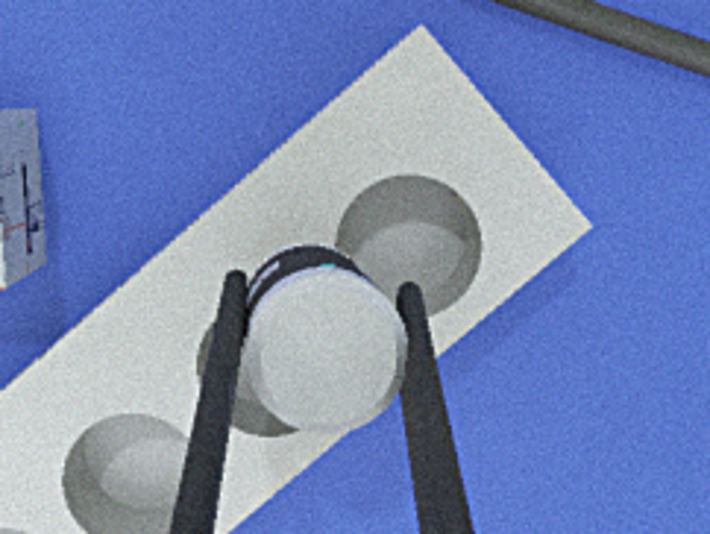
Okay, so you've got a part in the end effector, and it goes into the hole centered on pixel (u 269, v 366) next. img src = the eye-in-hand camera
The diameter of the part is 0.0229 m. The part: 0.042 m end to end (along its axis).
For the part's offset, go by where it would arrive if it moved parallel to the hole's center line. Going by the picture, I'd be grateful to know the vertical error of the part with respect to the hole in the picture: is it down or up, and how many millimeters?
Up, 13 mm

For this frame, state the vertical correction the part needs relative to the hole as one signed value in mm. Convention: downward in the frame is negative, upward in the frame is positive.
-13 mm

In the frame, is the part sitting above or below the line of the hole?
Above

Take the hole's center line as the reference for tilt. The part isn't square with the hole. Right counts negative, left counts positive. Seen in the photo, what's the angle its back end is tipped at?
-4°

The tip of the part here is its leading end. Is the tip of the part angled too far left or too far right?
Too far left

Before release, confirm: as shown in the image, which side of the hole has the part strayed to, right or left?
Right

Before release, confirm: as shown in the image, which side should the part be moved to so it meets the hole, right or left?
Left
